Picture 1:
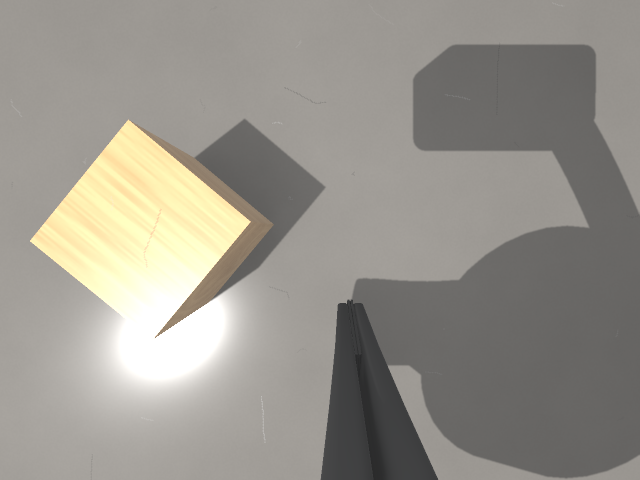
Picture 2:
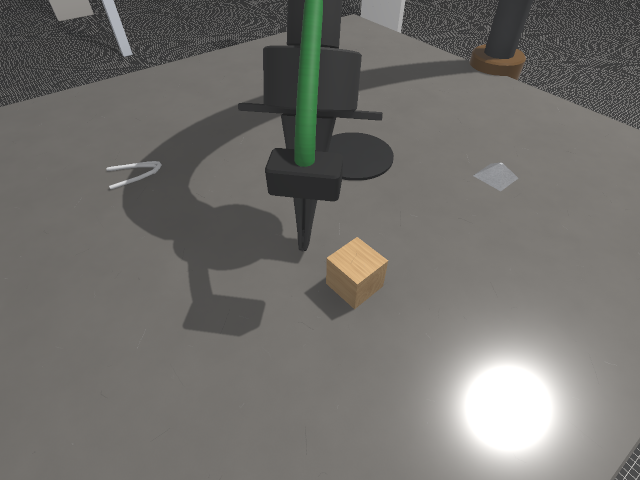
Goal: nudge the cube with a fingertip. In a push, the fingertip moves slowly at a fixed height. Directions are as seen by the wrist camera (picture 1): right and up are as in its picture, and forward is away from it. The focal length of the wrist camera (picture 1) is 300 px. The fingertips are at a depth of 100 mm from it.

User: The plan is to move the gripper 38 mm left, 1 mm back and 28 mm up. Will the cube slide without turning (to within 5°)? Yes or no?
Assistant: No

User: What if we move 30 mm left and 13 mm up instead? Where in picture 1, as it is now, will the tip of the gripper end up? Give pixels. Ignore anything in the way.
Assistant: (258, 281)
